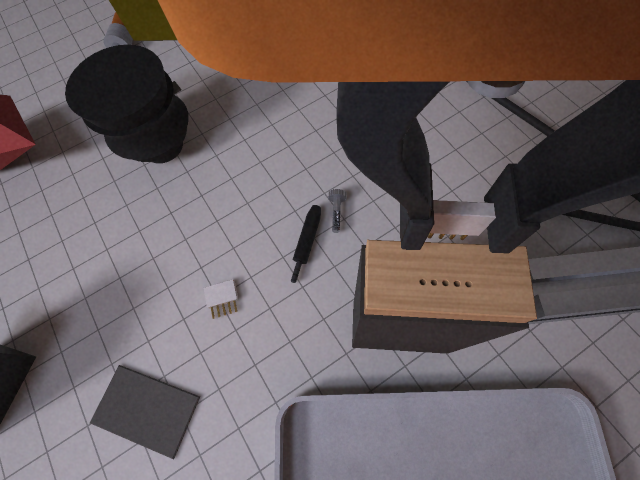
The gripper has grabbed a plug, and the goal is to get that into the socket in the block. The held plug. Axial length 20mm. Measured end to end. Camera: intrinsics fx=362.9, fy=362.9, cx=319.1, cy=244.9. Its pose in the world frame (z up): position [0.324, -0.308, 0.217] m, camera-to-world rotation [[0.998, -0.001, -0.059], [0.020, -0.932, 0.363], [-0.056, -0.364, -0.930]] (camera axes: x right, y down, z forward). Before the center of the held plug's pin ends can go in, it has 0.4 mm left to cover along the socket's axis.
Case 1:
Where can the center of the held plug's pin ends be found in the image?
(440, 237)
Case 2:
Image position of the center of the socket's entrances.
(445, 282)
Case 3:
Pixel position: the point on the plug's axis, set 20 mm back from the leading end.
(461, 208)
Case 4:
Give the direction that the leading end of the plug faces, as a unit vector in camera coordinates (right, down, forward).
[0.02, 0.38, 0.92]
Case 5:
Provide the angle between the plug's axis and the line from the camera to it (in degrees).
29.0°
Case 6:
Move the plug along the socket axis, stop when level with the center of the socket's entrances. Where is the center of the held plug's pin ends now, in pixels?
(440, 237)
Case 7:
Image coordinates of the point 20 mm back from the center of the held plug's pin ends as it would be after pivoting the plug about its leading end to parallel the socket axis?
(458, 209)
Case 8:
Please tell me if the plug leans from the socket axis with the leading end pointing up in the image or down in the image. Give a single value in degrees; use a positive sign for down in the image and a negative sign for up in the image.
1.0
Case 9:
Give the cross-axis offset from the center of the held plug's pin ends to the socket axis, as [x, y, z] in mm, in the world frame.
[0.3, -15.3, 0.0]
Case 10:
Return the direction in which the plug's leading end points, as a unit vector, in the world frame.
[-0.04, -0.02, -1.00]
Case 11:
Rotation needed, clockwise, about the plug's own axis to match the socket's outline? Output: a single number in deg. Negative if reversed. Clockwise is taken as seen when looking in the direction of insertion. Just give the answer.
0.0
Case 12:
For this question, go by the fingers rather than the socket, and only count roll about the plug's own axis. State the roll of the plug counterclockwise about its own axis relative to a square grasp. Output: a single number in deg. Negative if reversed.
0.0
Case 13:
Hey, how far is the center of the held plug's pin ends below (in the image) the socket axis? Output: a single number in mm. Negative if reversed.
-15
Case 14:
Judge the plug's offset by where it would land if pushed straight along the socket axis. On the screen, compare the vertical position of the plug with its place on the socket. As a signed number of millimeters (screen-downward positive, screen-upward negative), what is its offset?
-15 mm
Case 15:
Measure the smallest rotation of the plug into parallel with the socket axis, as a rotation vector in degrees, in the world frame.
[1, -2, 0]
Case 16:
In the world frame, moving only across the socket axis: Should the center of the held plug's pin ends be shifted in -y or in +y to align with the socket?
-y
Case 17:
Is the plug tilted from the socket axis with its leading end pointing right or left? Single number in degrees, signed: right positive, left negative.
-2.2
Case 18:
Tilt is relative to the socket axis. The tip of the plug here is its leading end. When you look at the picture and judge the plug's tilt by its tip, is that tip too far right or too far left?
The tip is too far left.
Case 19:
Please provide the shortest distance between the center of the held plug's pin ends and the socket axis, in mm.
15 mm
